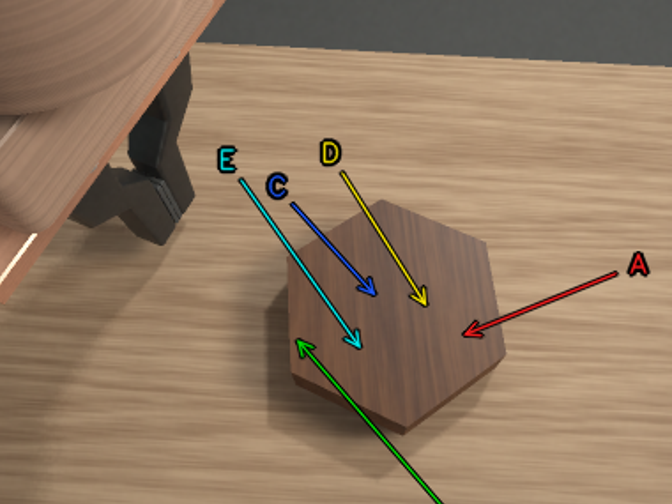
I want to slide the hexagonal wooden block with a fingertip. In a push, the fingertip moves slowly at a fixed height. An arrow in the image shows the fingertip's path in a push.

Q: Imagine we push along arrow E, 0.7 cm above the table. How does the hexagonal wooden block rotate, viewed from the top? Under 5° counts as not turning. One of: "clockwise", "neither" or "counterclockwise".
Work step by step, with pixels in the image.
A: The push goes from (241, 180) to (359, 346).
In the image, it goes mostly down.
The center of mass is at (391, 312).
The push's line passes left of the center of mass.
Pushing down, left of the center of mass, turns it counterclockwise.
Answer: counterclockwise
